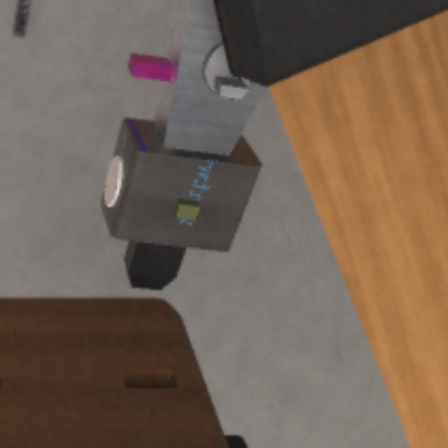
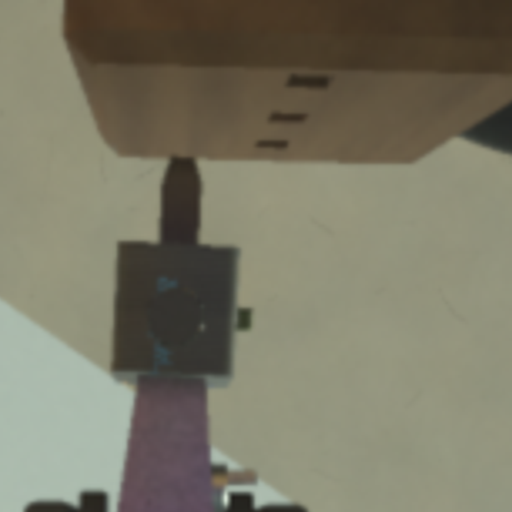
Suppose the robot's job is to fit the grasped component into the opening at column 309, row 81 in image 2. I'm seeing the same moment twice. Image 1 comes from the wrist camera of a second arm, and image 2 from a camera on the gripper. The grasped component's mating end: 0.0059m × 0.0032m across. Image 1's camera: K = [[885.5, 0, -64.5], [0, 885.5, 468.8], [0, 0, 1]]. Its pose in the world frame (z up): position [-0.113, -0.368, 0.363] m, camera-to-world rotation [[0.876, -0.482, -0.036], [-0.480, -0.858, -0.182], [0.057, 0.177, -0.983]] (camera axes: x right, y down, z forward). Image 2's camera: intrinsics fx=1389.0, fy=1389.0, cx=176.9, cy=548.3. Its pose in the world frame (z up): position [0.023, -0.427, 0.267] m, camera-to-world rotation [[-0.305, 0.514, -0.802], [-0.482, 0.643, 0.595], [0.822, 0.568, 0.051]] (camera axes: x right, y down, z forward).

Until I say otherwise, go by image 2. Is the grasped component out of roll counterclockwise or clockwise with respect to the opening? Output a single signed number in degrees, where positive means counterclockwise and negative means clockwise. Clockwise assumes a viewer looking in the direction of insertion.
0
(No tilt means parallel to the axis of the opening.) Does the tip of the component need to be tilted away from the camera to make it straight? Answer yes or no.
no
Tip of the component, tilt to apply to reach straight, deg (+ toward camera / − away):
7°
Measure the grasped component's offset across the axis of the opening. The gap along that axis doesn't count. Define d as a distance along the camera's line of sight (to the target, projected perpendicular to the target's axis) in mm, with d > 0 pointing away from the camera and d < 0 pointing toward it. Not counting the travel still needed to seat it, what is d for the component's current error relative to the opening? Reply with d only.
-0.6
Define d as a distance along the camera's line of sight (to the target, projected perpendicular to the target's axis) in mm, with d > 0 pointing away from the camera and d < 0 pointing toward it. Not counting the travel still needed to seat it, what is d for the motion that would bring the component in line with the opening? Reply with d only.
0.6
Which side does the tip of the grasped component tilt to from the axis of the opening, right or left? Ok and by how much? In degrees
right, 1°
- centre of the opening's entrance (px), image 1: (148, 378)
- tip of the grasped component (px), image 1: (144, 284)
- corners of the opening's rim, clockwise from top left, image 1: (120, 369), (172, 369), (178, 388), (125, 388)
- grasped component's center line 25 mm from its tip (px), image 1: (213, 70)
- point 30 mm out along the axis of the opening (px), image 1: (204, 125)
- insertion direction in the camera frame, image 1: [-0.01, 0.73, 0.69]
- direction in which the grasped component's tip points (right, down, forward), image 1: [-0.13, 0.74, 0.66]
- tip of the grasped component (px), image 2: (182, 161)
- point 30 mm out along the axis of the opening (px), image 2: (295, 453)
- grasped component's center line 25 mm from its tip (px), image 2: (167, 470)
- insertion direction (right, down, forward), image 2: [0.02, -0.99, -0.16]
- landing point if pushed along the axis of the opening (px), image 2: (184, 78)
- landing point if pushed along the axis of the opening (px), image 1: (135, 329)
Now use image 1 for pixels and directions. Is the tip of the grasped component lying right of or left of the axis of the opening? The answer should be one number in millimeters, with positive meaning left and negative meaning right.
+2.8
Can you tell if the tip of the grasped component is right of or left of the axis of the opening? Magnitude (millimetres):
left, 2.8 mm
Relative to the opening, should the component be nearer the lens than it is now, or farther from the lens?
Nearer
